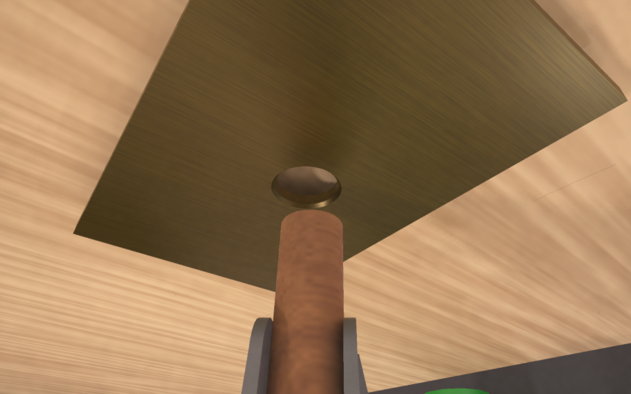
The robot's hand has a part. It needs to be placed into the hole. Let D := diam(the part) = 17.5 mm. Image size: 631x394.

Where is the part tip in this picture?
(311, 226)

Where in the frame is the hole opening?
(306, 189)

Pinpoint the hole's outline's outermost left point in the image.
(274, 188)

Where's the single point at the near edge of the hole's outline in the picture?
(306, 168)

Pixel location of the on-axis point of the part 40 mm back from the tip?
(306, 375)

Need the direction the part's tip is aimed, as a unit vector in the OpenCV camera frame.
[0.03, -0.81, 0.58]

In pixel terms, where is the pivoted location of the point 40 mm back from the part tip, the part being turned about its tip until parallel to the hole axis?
(308, 375)

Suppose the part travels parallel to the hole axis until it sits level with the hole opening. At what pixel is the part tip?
(312, 188)

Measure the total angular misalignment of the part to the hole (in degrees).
1°
